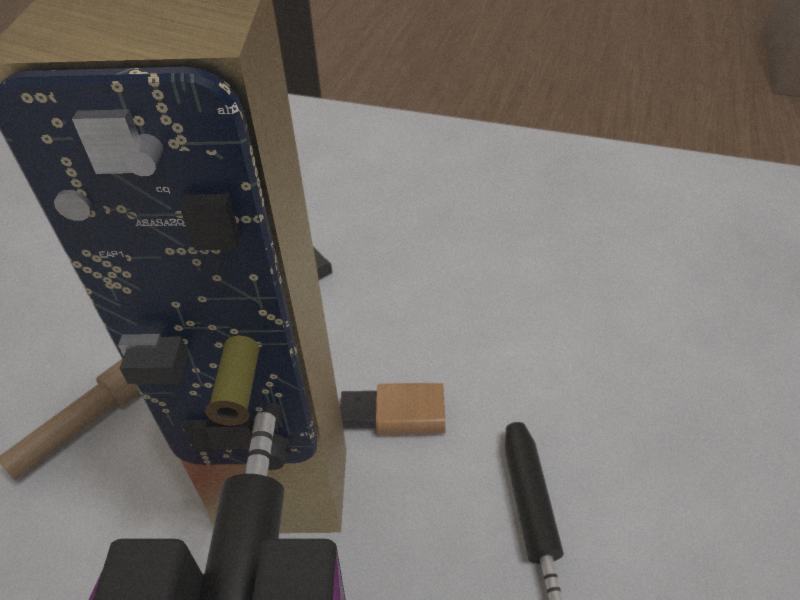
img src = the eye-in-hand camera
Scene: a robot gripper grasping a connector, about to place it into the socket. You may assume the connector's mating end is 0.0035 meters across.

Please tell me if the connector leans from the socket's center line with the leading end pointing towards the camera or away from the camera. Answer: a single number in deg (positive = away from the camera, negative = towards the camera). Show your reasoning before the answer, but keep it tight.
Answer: If it were straight, the connector would be seen about 57° from end-on
It's seen about 56° from end-on
Its back end leans 57 - 56 = 1° towards the camera, so its leading end points away from the camera
Final answer: 1

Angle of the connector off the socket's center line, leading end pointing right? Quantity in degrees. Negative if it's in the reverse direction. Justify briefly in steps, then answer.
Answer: Leading end at (265, 416)
20 mm back along its center line: (247, 525)
If it were straight, that would be at (247, 526)
The difference has a component of 0.4 px right
At about 6.64 px/mm, that's 0.4 / 6.64 = 0.1 mm
Its back end leans asin(0.1 / 20) = 0° that way
Final answer: 0

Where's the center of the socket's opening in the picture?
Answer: (227, 413)

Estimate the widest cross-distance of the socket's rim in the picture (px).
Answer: 22 px

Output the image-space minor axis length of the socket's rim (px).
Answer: 12 px

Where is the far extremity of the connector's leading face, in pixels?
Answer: (264, 419)

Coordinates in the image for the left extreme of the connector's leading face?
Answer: (258, 414)

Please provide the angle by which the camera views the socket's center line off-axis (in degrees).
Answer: 57°

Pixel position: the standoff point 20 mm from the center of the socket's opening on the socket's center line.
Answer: (203, 523)

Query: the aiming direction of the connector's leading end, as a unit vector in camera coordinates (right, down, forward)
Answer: [-0.01, -0.71, 0.70]

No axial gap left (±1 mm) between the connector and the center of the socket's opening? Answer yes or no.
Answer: Yes

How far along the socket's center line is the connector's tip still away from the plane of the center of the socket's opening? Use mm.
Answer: 0.2 mm

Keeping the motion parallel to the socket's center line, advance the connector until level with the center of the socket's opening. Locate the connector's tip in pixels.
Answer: (265, 415)

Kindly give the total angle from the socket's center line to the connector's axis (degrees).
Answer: 1°
